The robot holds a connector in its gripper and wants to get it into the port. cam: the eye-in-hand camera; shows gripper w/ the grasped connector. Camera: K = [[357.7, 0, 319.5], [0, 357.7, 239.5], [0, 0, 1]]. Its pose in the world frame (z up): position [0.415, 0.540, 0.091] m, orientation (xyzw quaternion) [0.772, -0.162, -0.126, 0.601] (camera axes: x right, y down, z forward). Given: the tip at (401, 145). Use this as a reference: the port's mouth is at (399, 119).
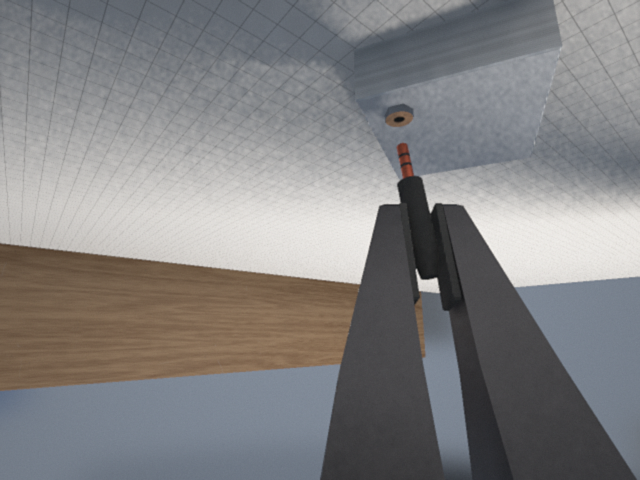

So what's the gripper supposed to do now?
Tilt the connector's rear end 7° left and 7° to the far side, pivoting on its tip. Shift the connector 2.8 mm to the far side. Then push it straight in.
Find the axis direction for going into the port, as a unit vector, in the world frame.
[0.00, 0.00, -1.00]
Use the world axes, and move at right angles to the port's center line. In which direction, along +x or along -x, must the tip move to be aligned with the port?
-x
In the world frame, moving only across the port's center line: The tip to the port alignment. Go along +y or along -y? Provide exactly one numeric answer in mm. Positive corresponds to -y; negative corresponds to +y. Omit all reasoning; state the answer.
2.7
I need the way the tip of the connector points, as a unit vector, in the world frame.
[-0.14, -0.10, -0.99]
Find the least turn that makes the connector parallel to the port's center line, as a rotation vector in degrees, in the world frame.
[6, -8, 0]
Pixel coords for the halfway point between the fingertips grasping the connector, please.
(416, 211)
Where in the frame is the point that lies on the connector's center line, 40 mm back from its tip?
(426, 263)
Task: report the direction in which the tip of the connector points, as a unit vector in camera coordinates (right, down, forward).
[-0.08, -0.92, 0.39]
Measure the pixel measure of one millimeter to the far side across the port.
1.7
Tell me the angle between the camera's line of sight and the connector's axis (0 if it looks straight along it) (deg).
55°
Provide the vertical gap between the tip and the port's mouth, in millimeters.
11.0 mm
